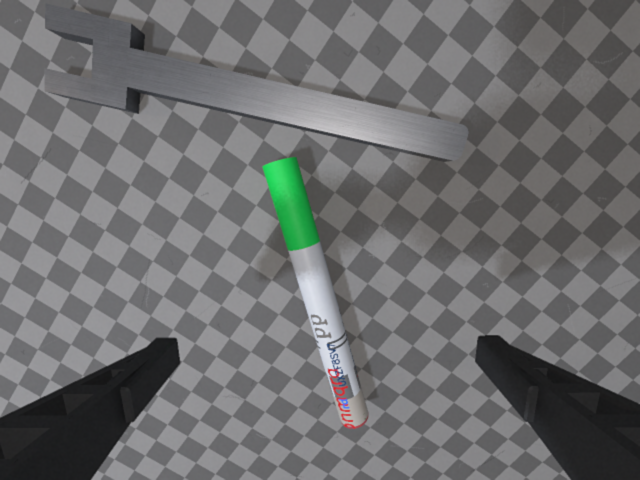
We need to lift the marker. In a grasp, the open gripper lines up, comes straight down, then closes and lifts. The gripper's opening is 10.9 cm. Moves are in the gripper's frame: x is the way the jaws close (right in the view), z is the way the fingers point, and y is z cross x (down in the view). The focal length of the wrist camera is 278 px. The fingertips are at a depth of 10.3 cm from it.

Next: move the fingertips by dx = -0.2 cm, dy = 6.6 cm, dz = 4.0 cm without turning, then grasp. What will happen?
It's held firmly, and lifts cleanly.

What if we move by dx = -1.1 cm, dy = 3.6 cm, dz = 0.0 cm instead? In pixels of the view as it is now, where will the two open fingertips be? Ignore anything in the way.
(163, 431) and (439, 431)

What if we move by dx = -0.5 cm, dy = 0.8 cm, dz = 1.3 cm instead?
(186, 349) and (445, 348)

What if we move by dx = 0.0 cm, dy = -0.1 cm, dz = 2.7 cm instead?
(209, 314) and (444, 312)

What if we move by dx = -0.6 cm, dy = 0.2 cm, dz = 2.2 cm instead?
(191, 325) and (434, 324)
